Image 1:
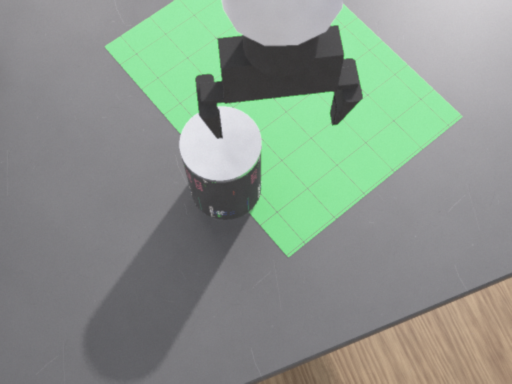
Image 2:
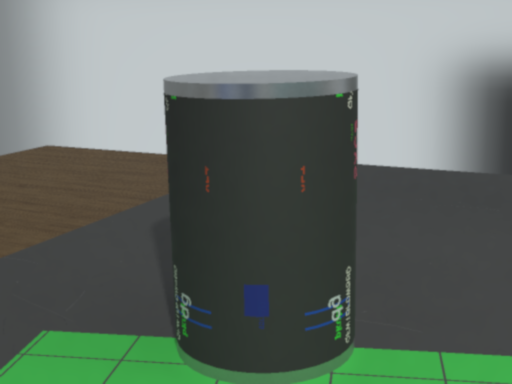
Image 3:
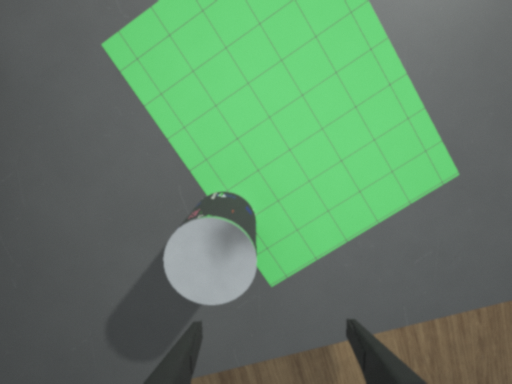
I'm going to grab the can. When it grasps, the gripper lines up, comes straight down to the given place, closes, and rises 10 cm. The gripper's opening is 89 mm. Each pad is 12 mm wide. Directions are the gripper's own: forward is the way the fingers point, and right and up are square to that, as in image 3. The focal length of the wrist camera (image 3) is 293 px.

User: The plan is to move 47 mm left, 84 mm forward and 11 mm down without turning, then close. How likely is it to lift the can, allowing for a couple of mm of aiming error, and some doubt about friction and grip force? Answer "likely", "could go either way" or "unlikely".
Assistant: could go either way

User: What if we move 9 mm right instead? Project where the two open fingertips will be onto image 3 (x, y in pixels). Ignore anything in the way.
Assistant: [217, 328] and [361, 326]

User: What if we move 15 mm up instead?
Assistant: [201, 306] and [347, 304]

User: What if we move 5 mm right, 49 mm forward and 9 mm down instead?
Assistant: [220, 298] and [333, 296]

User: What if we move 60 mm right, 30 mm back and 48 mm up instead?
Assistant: [310, 280] and [493, 277]
